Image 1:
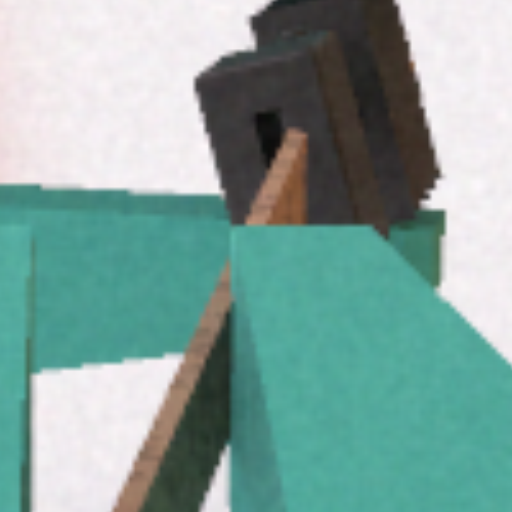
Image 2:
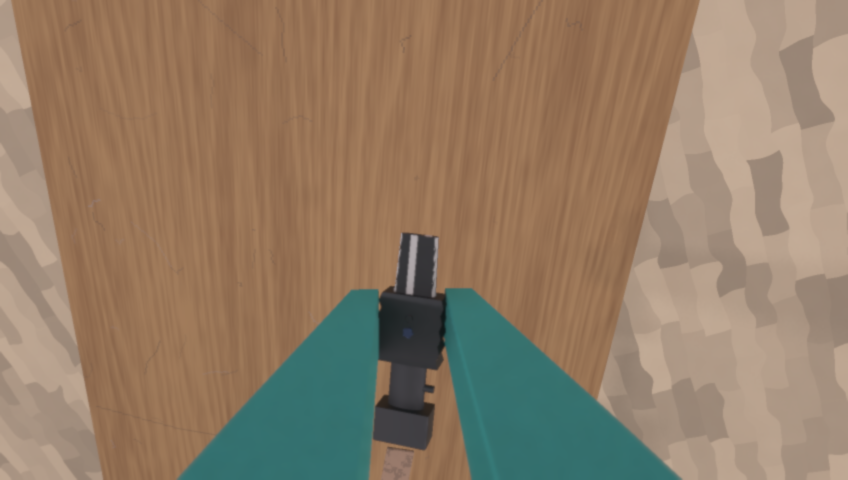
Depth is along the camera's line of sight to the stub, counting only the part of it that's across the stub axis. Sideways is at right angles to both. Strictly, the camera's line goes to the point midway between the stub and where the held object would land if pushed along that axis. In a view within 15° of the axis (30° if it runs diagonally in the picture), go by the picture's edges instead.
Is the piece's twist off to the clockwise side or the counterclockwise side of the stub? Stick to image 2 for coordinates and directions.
clockwise
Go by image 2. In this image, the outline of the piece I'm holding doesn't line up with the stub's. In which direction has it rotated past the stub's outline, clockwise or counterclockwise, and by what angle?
Clockwise, 17°.
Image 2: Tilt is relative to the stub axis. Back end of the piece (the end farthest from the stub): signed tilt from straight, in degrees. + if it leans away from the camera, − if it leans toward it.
2°
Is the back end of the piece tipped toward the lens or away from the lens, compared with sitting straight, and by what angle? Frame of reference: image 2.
Away from the lens, 2°
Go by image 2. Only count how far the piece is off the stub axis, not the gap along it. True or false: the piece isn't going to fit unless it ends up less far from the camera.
False
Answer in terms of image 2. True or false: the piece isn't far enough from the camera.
True
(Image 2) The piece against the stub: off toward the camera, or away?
toward the camera
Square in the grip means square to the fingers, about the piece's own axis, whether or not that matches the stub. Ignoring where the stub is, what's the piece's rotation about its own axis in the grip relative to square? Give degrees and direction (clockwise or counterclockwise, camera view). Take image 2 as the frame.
16° clockwise
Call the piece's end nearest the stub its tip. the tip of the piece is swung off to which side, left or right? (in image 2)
right
